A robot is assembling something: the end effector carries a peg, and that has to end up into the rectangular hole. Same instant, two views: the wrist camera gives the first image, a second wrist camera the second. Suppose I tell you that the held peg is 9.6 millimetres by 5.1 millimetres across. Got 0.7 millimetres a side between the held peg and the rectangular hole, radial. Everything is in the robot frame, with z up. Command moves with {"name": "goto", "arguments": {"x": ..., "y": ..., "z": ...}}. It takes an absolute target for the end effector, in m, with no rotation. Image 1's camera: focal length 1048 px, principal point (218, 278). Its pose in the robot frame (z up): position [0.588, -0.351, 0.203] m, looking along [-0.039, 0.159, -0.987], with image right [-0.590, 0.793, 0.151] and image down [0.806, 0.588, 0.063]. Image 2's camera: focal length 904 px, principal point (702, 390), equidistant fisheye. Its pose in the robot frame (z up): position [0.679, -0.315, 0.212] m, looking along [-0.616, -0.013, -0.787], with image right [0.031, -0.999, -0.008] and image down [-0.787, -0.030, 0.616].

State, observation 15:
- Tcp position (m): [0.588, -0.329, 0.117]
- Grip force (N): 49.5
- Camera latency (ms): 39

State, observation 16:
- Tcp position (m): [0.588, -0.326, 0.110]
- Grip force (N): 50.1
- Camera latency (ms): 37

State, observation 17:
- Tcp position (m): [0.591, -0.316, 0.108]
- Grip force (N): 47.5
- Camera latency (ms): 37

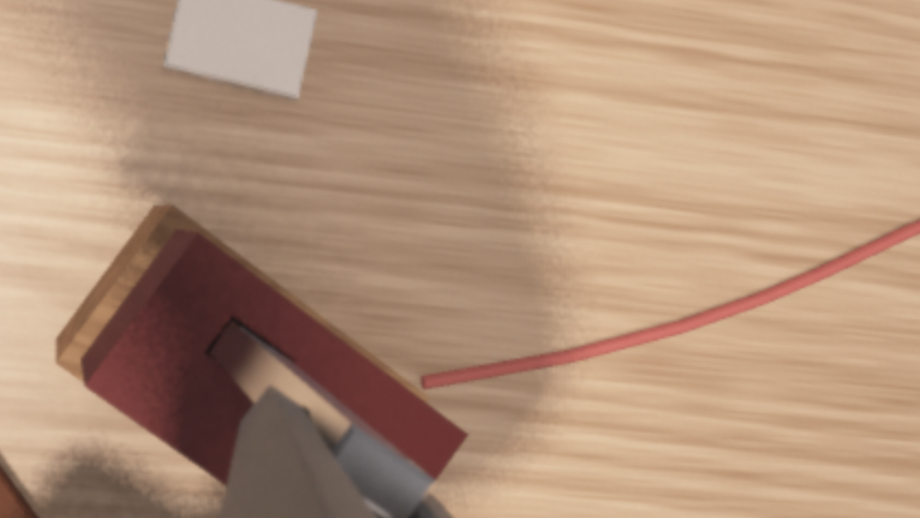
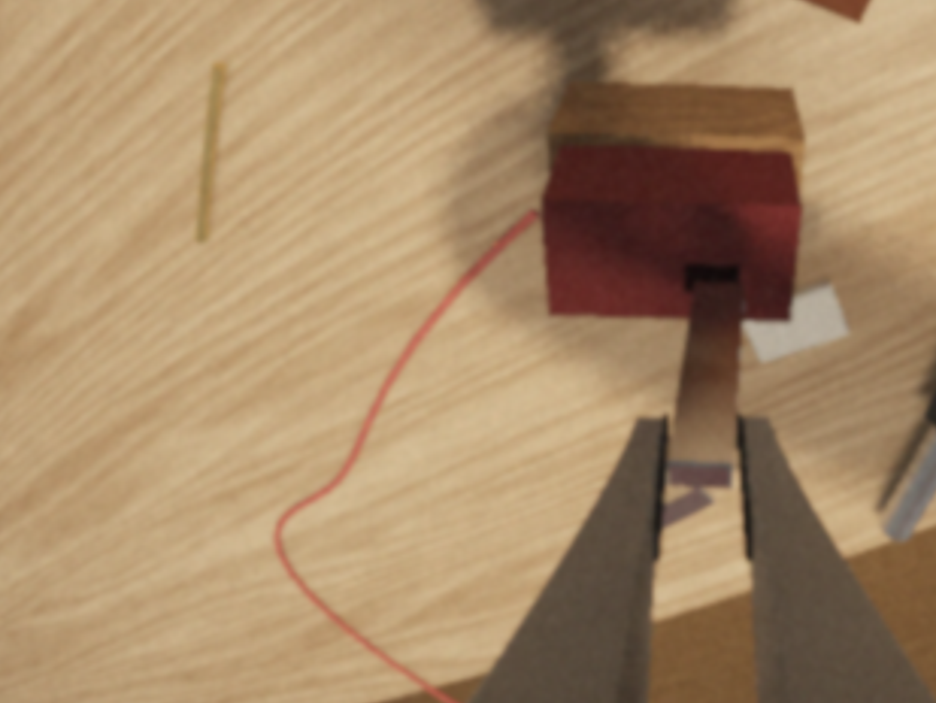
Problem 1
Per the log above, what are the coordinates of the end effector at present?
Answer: [0.591, -0.316, 0.108]

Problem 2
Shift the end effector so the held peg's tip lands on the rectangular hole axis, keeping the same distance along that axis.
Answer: {"name": "goto", "arguments": {"x": 0.591, "y": -0.315, "z": 0.108}}

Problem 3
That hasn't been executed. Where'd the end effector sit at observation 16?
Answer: [0.588, -0.326, 0.110]

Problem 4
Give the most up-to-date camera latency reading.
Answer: 37 ms

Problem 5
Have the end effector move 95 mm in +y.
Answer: {"name": "goto", "arguments": {"x": 0.591, "y": -0.221, "z": 0.108}}
